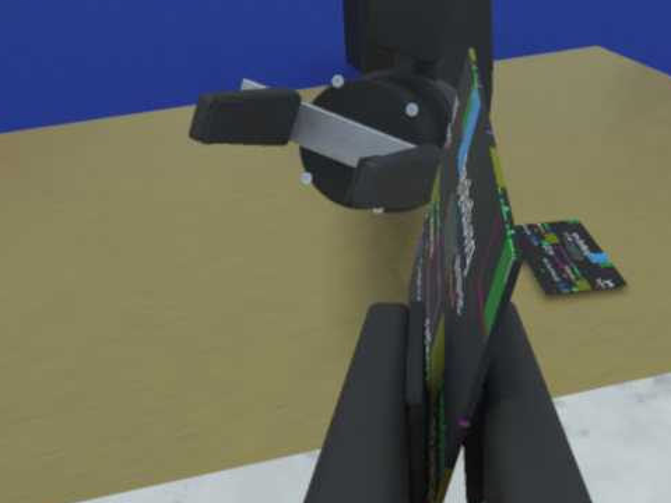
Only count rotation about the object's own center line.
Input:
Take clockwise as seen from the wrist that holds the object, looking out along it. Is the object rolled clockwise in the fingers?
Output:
Yes

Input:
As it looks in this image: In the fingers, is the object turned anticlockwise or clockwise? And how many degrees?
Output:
15° clockwise

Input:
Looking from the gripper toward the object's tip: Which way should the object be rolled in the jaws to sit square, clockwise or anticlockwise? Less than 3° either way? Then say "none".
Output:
Anticlockwise

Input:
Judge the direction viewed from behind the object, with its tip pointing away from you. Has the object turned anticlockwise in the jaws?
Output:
No
